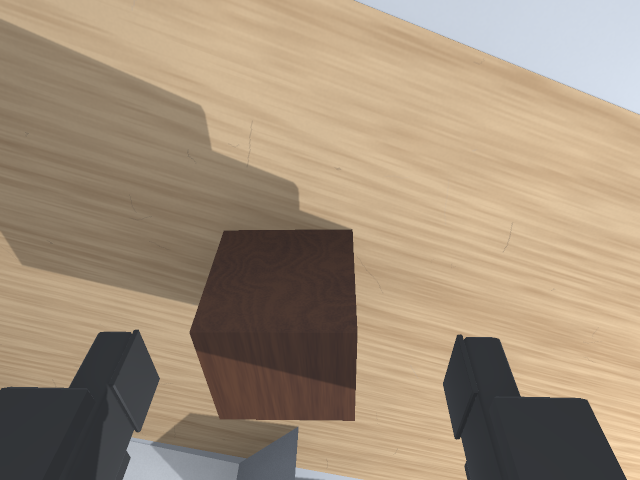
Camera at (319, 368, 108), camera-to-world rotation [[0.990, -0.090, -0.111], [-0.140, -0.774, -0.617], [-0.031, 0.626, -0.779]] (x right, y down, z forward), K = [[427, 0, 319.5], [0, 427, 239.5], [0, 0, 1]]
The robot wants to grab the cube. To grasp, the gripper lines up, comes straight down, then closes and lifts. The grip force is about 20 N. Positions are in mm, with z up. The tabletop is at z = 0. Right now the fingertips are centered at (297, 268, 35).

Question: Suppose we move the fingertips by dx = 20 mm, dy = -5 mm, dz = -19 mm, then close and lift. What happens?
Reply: A finger hits the cube on the way in.

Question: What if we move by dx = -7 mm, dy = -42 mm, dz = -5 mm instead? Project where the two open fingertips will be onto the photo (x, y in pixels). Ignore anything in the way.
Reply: (182, 414) and (420, 419)

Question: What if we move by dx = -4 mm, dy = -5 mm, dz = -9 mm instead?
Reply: (155, 340) and (429, 344)

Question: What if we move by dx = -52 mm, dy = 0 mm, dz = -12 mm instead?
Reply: (10, 333) and (272, 337)

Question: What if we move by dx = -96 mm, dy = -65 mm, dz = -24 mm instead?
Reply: (22, 411) and (208, 415)

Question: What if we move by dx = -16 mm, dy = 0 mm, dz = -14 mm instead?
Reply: (118, 320) and (387, 324)

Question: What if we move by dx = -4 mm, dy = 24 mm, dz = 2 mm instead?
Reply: (96, 305) and (440, 309)
